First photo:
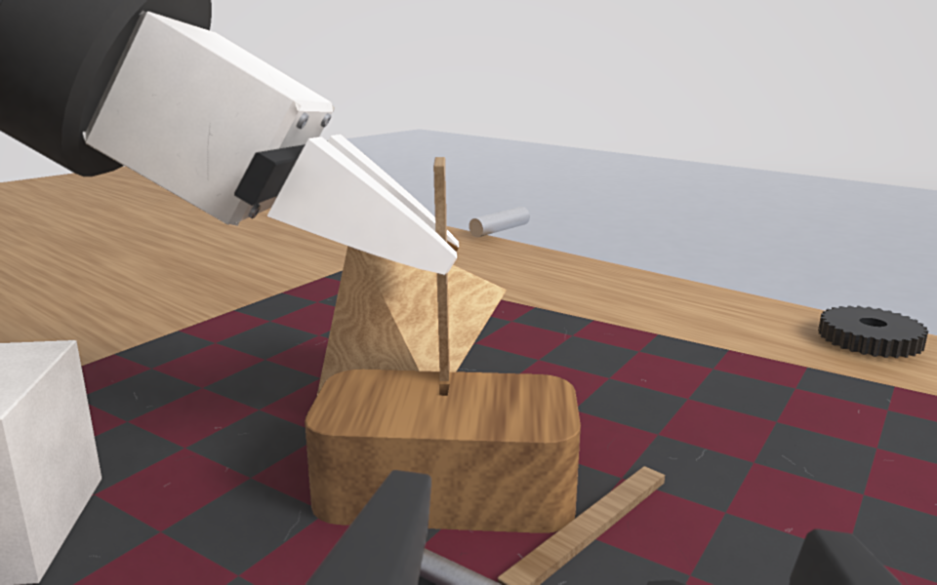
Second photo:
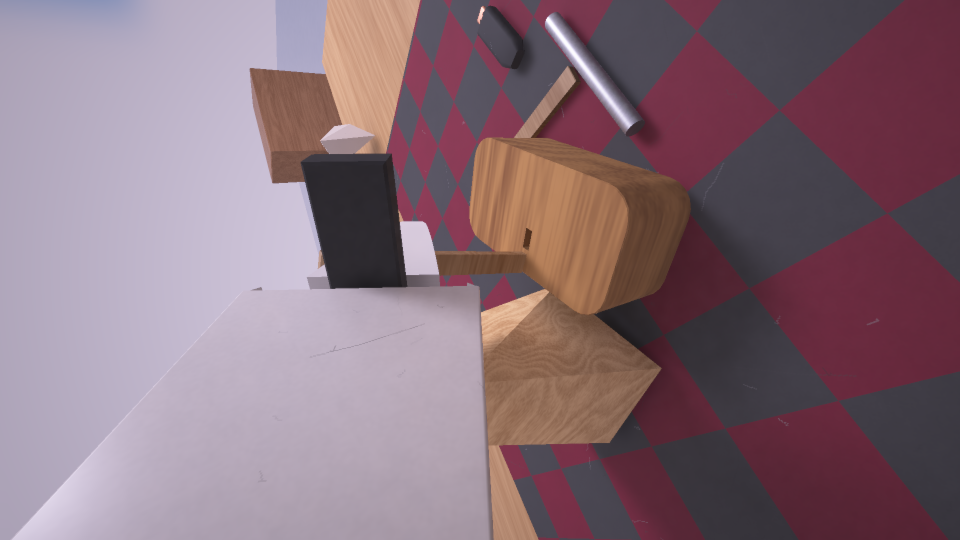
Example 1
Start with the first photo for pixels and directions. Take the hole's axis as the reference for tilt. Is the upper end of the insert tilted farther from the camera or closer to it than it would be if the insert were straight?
closer
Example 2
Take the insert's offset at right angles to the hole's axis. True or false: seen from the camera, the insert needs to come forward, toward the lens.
True
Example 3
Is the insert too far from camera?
Yes
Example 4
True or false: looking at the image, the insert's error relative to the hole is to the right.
True
